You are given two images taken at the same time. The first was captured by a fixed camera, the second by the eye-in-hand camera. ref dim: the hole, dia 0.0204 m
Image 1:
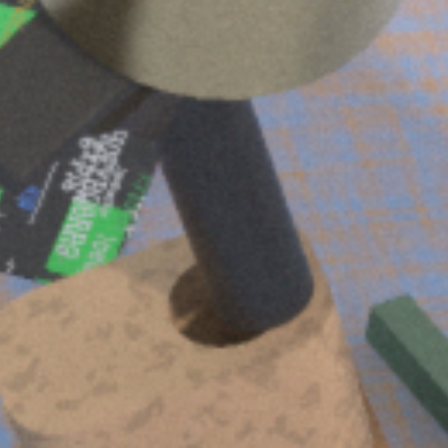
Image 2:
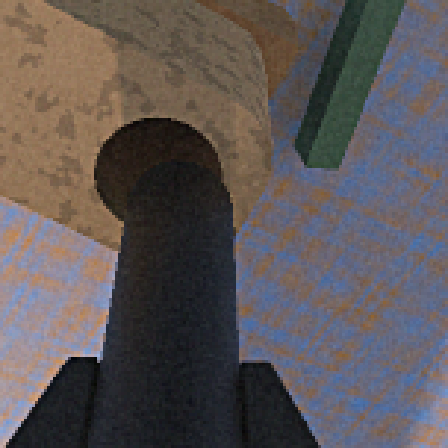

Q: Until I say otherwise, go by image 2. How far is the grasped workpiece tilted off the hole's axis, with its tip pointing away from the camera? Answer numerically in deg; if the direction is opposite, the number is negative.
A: 4.4
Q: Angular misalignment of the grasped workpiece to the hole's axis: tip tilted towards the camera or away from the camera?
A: away
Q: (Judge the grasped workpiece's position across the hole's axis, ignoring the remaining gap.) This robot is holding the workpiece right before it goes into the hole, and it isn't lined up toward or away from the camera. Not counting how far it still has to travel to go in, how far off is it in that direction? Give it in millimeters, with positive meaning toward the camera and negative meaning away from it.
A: -4.9 mm
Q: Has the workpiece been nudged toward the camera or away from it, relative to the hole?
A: Away from it
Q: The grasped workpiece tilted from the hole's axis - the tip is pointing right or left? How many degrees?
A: 0.0°
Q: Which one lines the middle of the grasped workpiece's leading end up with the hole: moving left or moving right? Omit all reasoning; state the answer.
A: left
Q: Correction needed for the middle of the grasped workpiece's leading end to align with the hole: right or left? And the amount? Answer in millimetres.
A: left, 3.8 mm
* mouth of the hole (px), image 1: (228, 298)
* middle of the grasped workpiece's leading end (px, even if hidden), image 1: (264, 296)
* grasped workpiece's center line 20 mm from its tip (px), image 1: (234, 214)
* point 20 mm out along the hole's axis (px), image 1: (204, 220)
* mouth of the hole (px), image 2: (158, 176)
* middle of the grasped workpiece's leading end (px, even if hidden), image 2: (179, 208)
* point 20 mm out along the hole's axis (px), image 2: (152, 237)
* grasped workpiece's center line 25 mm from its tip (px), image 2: (175, 277)
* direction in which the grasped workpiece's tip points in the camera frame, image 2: [0.01, -0.45, 0.89]
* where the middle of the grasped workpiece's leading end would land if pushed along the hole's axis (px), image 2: (179, 206)
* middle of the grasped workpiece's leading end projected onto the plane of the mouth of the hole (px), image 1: (265, 299)
